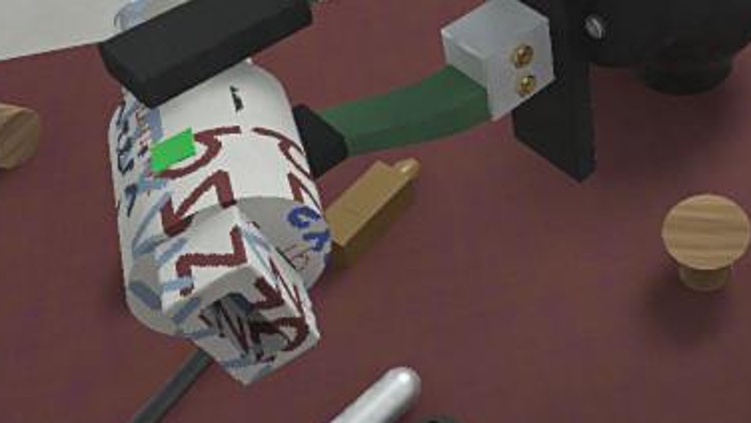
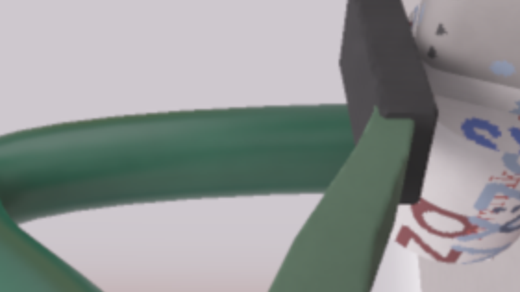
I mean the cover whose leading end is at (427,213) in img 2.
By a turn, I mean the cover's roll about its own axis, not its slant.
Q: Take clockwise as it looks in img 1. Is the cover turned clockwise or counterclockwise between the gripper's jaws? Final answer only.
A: Counterclockwise

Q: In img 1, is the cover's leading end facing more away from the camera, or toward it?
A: Toward

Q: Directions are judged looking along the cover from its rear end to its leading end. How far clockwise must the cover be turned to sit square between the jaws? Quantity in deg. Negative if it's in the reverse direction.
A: -14.0
